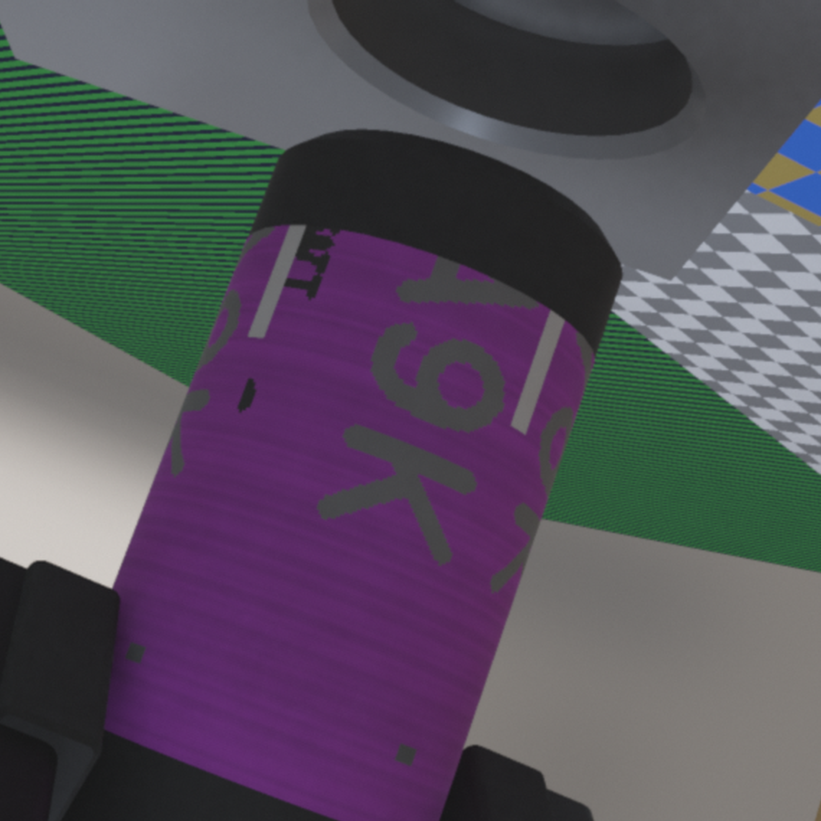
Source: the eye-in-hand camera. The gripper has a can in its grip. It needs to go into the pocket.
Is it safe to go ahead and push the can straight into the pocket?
Yes. It's lined up and straight, so push it straight in.
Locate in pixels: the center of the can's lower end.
(453, 206)
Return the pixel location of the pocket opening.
(500, 61)
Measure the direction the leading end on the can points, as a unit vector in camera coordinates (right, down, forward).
[0.35, -0.92, 0.17]
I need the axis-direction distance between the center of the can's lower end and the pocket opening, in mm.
14.8 mm
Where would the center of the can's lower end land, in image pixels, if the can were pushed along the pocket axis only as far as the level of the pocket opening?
(505, 60)
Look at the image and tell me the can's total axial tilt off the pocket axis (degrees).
0 deg
